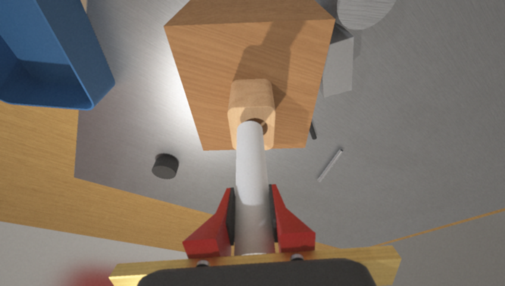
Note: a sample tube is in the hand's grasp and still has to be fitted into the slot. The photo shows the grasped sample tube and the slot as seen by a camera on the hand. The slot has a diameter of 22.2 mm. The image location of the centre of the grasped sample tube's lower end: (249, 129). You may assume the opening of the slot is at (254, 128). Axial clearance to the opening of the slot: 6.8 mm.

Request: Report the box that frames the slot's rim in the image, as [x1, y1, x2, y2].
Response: [241, 118, 267, 137]

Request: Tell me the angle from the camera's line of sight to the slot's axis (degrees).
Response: 42

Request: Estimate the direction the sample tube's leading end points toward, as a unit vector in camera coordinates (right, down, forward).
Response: [-0.04, -0.74, 0.67]

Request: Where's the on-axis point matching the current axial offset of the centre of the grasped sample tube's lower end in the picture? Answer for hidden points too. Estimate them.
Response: (254, 133)

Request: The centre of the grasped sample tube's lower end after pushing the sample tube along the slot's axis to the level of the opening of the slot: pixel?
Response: (249, 124)

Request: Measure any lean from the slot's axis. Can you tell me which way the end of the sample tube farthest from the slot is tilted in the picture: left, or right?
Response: Right

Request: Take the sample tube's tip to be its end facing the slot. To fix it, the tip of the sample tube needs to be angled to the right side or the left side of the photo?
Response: It needs to be angled to the right side.

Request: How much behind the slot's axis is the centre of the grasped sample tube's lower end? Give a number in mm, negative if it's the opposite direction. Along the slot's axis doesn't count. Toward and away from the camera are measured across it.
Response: -5

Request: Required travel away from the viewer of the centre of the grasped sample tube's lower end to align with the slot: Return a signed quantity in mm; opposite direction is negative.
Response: 5

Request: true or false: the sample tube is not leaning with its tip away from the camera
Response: true

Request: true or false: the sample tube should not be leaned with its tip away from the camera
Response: false
